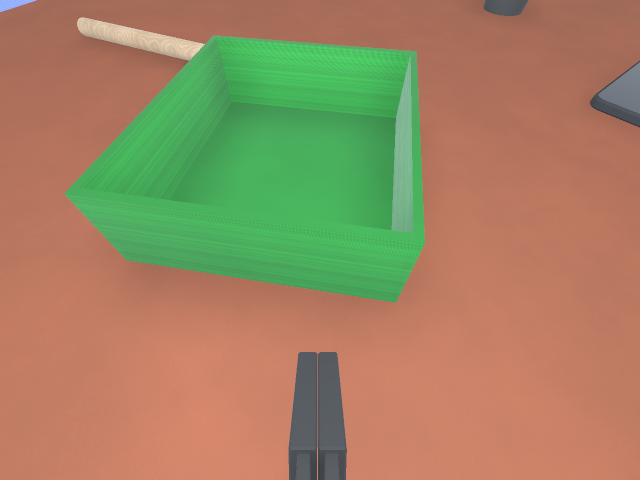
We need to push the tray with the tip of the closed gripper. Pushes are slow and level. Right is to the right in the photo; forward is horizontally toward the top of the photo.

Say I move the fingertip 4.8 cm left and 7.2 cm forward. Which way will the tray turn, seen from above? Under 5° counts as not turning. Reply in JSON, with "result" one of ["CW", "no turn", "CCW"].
{"result": "CW"}

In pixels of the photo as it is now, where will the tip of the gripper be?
(219, 211)

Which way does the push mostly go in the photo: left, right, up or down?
up

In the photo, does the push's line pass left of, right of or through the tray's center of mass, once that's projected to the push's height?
Left of it
